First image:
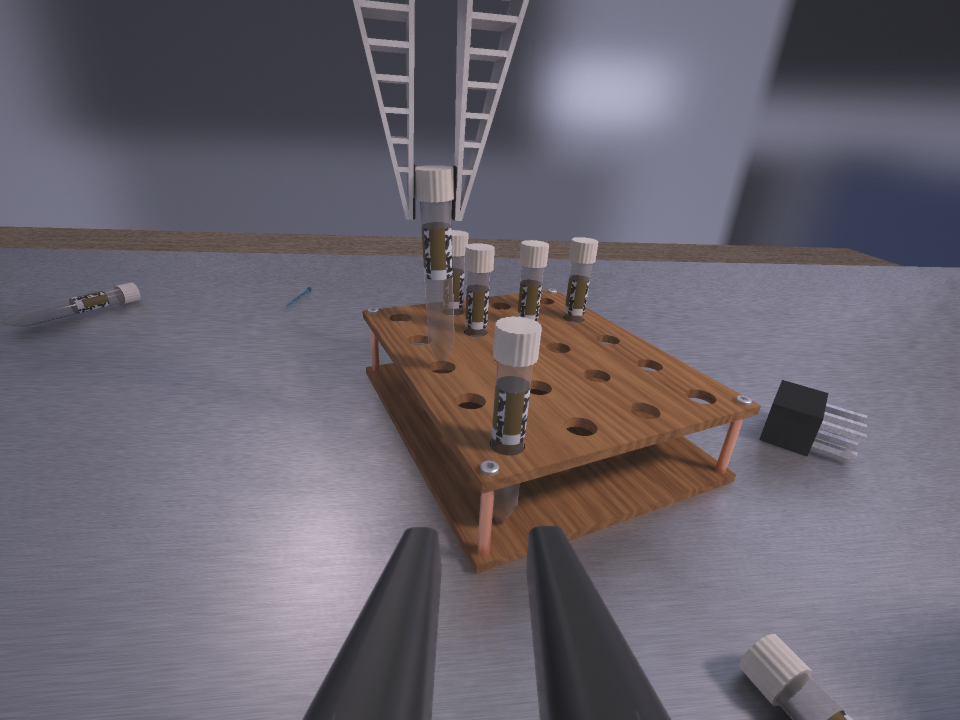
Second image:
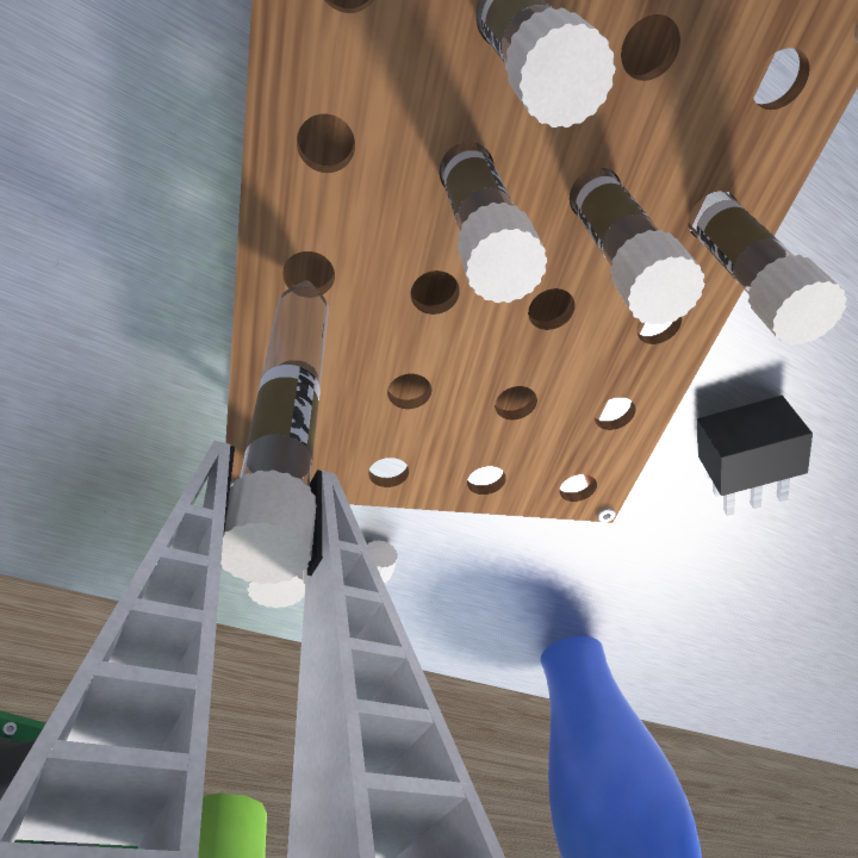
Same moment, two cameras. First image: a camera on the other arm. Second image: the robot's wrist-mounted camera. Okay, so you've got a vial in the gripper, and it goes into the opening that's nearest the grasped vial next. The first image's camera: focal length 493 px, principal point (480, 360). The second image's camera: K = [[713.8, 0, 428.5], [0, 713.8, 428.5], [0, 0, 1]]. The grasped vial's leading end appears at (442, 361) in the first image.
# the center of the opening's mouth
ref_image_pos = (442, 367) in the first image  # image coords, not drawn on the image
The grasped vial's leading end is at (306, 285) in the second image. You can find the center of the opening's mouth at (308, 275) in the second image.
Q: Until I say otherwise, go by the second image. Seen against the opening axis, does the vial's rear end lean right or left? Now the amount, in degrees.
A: 4° left

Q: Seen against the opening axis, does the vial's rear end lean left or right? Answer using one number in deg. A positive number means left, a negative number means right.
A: +4

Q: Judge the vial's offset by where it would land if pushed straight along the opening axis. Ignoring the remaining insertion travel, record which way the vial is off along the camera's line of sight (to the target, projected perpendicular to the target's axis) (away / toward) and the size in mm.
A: Away, 1.3 mm
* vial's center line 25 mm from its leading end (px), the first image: (440, 316)
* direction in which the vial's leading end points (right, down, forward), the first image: [0.00, 0.88, 0.48]
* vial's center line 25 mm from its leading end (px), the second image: (298, 337)
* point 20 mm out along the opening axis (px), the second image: (308, 313)
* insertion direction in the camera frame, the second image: [-0.12, -0.65, 0.75]
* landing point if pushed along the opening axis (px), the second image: (306, 279)
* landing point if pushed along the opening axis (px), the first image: (442, 368)
